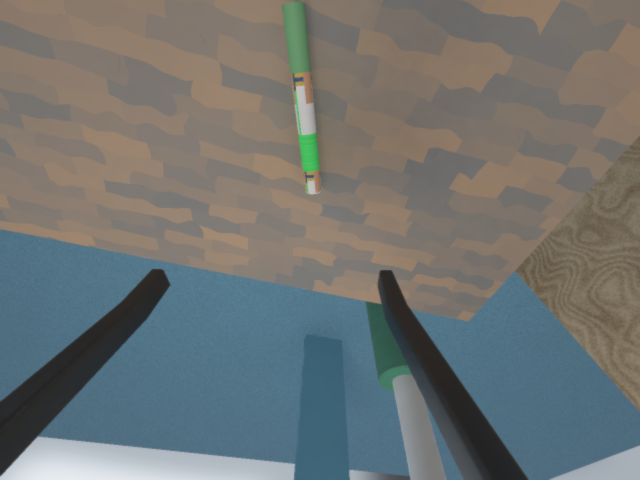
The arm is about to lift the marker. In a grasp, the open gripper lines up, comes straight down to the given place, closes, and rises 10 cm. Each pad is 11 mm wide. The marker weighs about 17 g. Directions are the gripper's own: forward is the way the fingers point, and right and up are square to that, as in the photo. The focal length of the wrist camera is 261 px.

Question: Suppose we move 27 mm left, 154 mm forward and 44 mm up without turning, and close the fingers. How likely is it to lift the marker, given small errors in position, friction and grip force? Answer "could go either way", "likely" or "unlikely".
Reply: likely
